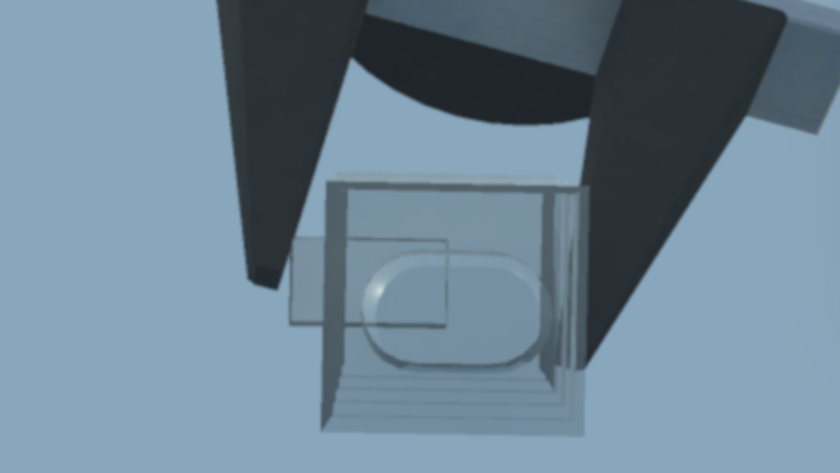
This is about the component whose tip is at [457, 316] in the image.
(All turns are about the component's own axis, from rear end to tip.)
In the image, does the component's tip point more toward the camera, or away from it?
Toward
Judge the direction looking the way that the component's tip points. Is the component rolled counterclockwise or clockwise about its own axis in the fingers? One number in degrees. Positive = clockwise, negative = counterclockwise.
14
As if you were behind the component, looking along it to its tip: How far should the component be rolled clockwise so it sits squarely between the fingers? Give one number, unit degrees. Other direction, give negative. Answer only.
-14
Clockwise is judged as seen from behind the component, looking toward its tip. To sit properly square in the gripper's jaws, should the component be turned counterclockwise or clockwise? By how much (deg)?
14 degrees counterclockwise
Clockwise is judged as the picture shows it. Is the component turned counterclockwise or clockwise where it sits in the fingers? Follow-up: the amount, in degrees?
14 degrees counterclockwise
